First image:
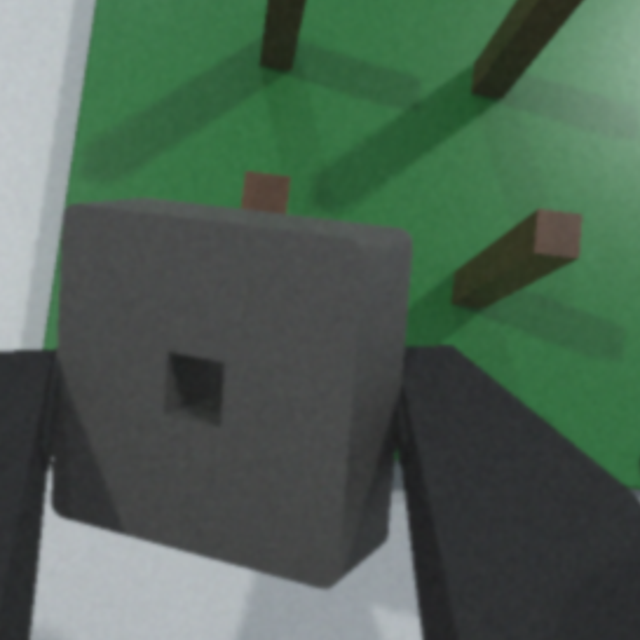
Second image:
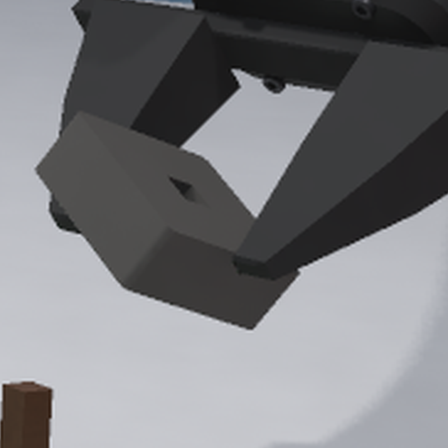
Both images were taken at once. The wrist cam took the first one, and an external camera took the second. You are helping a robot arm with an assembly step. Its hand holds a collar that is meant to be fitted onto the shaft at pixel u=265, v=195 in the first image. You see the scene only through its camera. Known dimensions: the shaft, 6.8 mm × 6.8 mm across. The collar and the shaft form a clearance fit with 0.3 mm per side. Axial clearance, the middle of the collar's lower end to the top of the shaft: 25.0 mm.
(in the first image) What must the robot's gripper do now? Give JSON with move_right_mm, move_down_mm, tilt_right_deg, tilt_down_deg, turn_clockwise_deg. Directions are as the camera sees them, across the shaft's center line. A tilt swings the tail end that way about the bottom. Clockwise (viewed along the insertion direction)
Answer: {"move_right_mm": 2.2, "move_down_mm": -27.0, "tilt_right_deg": 30, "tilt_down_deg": -14, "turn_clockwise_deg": -1}
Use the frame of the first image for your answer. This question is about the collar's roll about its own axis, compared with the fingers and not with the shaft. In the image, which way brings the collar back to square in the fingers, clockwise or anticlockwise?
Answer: anticlockwise
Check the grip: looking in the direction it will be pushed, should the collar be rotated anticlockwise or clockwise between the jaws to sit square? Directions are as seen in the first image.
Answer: It should be rotated anticlockwise between the jaws.
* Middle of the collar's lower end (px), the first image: (256, 365)
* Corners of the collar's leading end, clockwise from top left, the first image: (134, 195), (415, 229), (388, 549), (120, 482)
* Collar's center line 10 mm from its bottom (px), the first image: (215, 381)
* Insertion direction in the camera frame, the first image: [-0.06, 0.16, 0.99]
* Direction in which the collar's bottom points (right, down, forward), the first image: [0.45, -0.10, 0.89]
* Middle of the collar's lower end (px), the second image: (142, 249)
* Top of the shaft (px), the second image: (27, 386)
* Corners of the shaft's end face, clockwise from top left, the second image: (2, 384), (30, 381), (53, 388), (24, 392)
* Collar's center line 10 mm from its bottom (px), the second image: (173, 211)
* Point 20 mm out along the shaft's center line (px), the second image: (34, 284)
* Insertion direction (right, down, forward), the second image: [-0.04, 0.98, 0.18]
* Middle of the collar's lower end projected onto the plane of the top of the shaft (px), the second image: (133, 373)
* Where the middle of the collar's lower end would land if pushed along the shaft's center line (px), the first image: (249, 378)
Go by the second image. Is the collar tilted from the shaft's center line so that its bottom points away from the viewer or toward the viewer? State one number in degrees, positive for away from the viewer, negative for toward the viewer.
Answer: 11
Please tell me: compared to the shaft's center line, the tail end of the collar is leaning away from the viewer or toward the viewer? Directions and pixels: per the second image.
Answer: Toward
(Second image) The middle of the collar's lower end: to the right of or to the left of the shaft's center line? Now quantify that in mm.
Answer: 20.0 mm right
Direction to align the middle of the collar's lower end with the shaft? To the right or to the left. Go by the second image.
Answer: Left
